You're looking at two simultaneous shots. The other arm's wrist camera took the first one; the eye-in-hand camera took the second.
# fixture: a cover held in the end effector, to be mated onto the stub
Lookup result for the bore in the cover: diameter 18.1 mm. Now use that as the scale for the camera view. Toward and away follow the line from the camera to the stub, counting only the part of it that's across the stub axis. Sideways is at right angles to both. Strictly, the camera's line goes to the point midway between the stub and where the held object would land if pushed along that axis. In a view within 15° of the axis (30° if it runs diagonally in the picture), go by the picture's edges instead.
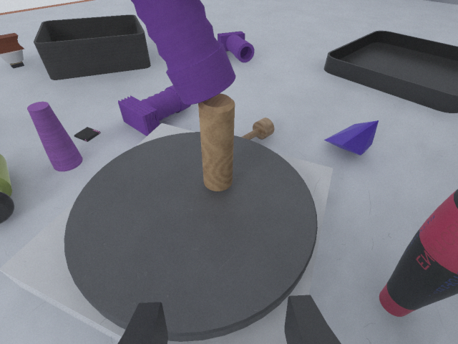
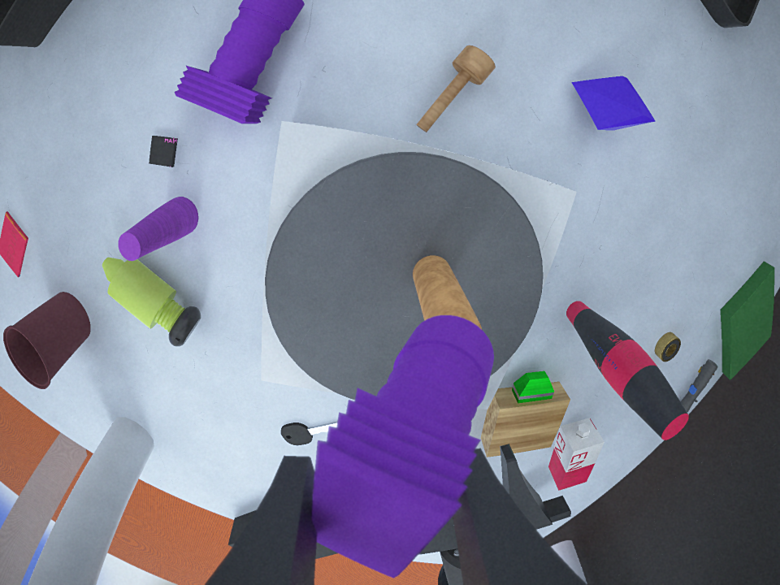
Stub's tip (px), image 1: x=216, y=99
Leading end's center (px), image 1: x=208, y=88
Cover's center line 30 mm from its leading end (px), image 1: x=175, y=19
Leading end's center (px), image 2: x=451, y=353
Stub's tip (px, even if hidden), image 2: x=457, y=339
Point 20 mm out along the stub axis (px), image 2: x=472, y=379
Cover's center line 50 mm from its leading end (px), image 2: x=390, y=481
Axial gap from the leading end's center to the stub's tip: 5.7 mm
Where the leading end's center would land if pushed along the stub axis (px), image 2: x=447, y=343
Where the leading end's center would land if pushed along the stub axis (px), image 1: x=209, y=100

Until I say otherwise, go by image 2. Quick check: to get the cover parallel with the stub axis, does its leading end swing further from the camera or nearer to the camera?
Nearer

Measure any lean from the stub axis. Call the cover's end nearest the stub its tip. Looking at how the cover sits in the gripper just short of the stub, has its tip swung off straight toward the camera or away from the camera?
Its tip has swung 11° away from the camera.

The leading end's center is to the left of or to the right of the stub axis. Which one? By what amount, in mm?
Left, 3.4 mm

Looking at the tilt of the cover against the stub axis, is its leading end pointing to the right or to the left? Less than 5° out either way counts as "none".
Right

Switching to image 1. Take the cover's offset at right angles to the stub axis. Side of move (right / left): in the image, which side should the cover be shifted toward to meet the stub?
Right

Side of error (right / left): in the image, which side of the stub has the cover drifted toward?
Left
